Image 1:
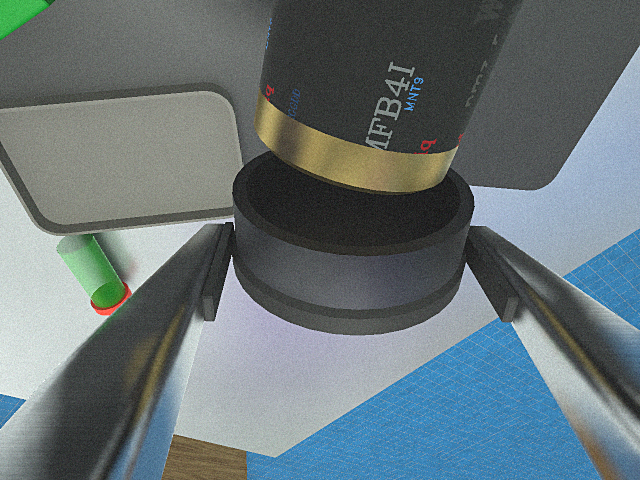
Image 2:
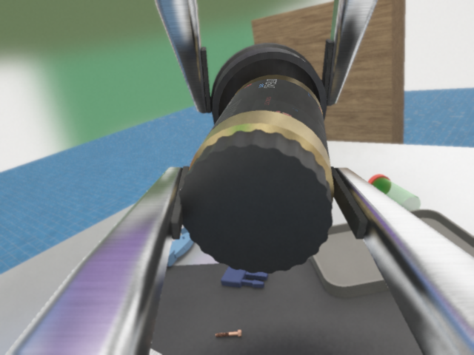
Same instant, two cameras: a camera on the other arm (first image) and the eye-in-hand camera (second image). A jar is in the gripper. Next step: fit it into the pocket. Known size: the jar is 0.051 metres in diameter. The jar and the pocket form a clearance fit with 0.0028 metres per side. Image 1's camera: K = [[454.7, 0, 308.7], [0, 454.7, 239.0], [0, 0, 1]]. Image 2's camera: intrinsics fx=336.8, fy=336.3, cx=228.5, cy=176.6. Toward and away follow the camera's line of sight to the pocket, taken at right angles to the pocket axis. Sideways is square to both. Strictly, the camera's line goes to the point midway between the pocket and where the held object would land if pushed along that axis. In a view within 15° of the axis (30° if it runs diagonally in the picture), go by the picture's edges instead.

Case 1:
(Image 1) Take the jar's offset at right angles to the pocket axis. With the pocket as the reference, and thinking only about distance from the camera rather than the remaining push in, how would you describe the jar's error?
Further from the camera than the target

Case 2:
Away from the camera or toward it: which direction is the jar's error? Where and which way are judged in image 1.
Away from the camera.

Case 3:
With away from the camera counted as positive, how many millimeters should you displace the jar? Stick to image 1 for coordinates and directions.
-3 mm

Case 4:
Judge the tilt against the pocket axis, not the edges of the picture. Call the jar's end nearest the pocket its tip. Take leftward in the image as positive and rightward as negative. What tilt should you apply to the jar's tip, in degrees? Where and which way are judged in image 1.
-12°

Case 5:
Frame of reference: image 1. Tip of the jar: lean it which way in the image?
Right

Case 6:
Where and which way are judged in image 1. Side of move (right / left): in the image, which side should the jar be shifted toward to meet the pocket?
Right

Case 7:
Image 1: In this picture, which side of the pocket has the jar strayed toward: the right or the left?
It has strayed toward the left.
